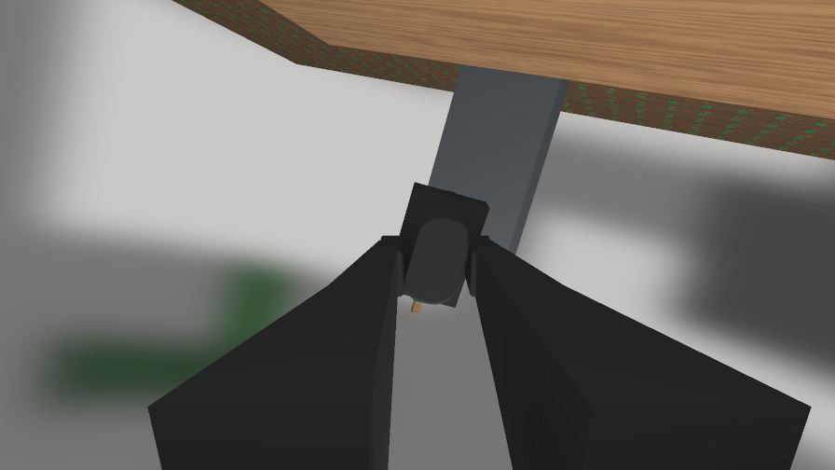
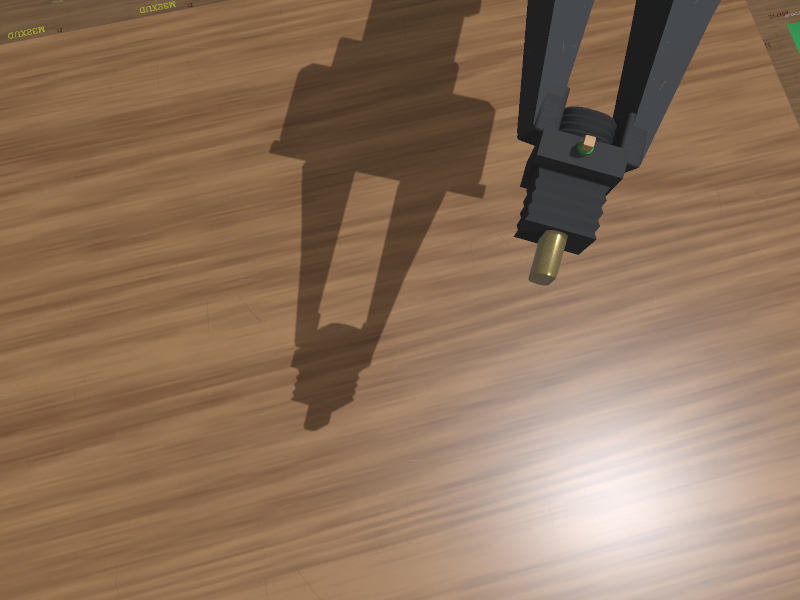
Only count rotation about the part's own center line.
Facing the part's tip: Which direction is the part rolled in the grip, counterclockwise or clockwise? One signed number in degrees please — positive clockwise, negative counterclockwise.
-16

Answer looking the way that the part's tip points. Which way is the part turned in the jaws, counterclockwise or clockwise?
clockwise

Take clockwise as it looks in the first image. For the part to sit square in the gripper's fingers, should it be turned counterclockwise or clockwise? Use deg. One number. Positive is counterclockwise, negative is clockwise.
+16

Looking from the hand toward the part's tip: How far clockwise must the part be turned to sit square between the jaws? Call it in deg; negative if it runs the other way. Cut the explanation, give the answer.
-16

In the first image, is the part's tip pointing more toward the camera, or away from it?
away
